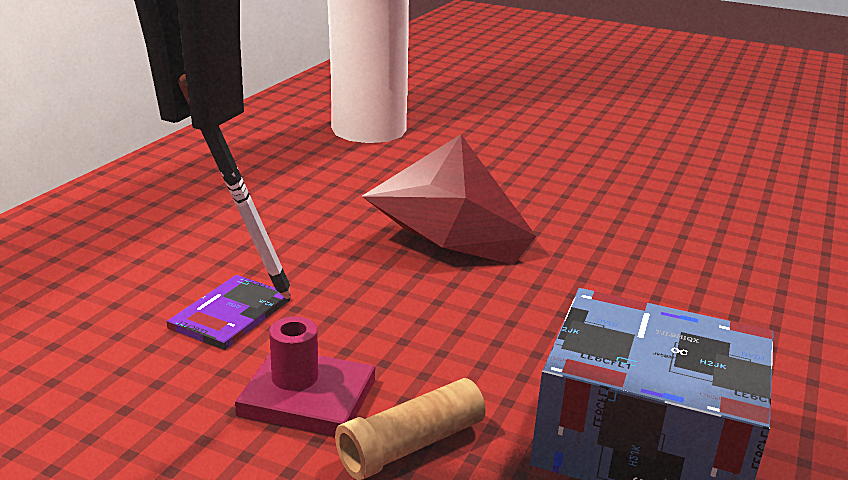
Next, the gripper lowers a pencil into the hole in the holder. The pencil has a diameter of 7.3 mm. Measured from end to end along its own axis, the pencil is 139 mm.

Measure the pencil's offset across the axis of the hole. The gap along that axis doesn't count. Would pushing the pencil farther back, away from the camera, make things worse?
No
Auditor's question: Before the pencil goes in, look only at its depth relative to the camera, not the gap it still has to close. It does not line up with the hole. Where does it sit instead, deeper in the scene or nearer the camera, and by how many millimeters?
Nearer the camera, 1.6 mm
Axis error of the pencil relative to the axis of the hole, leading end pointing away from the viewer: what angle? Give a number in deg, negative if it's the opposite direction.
+18.5
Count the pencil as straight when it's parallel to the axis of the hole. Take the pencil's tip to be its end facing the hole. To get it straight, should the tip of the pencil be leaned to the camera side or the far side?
Lean it 18.5° to the camera side.
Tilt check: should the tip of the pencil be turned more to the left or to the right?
left
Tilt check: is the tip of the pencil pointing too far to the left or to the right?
right
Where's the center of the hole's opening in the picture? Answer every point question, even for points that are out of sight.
x=293, y=328
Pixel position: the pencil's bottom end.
x=289, y=300
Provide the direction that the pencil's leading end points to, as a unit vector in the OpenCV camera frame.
[0.16, 0.66, 0.73]
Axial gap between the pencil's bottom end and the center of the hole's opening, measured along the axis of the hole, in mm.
17.9 mm
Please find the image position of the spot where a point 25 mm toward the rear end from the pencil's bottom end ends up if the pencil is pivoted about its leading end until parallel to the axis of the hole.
x=287, y=256
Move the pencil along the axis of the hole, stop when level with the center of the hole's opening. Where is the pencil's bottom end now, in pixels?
x=290, y=330
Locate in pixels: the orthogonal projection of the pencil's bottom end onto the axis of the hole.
x=292, y=298
